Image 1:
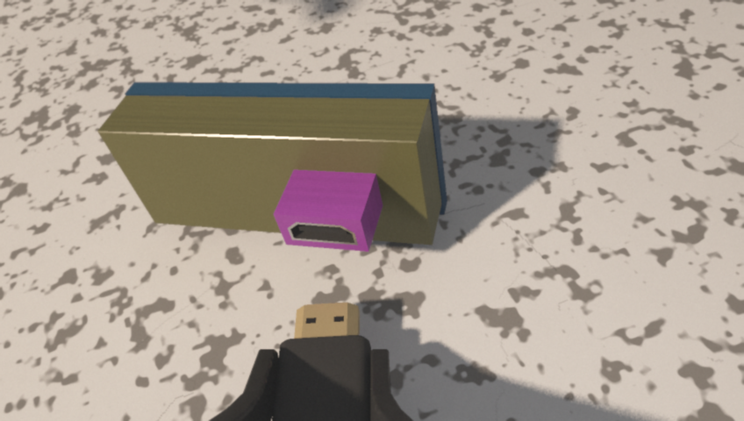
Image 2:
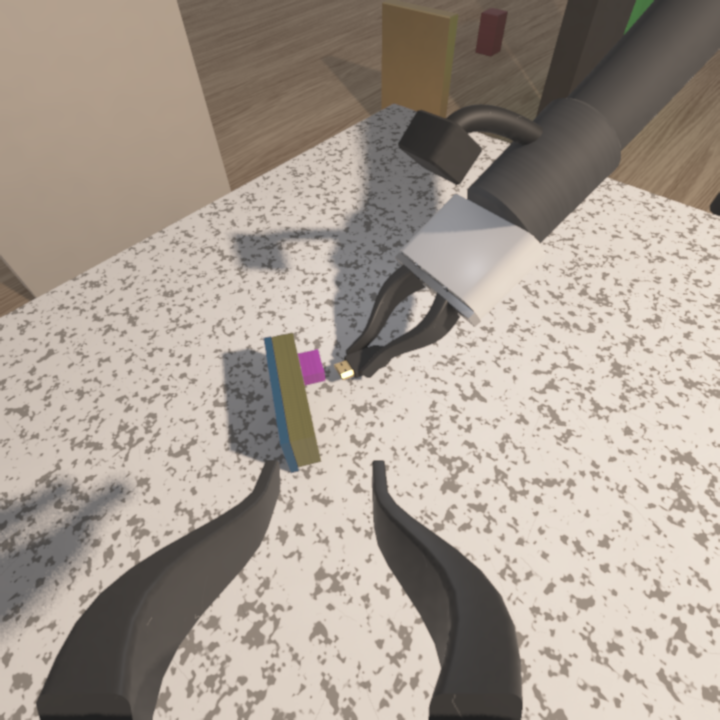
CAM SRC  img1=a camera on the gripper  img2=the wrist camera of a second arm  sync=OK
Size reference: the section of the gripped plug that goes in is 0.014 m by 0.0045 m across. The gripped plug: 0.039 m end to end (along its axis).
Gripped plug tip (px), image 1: (327, 307)
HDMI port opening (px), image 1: (321, 233)
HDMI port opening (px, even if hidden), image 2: (322, 364)
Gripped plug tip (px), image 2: (338, 371)
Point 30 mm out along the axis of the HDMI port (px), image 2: (365, 355)
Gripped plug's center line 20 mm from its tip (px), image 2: (363, 361)
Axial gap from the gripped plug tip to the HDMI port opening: 10.5 mm
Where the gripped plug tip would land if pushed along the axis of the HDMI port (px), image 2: (323, 374)
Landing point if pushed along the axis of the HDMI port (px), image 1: (340, 270)
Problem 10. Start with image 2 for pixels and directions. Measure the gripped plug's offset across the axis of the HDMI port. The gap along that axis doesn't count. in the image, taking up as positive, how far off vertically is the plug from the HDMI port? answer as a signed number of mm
-6.9 mm
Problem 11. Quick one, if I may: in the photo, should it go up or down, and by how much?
Up, 6.9 mm
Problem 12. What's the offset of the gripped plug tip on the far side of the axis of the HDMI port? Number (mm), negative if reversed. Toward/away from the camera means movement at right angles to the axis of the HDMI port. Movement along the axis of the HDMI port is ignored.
11.7
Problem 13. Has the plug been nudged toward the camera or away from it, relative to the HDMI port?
Away from it
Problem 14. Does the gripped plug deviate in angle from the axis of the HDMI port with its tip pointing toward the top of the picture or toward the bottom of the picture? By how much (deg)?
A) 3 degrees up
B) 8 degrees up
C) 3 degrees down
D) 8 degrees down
D
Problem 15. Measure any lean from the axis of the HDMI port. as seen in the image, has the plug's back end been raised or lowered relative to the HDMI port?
it's been raised.
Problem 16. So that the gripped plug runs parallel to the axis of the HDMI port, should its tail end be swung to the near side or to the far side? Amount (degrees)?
Near side, 11 degrees
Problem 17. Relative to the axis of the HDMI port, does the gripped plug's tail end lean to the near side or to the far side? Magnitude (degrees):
Far side, 11 degrees
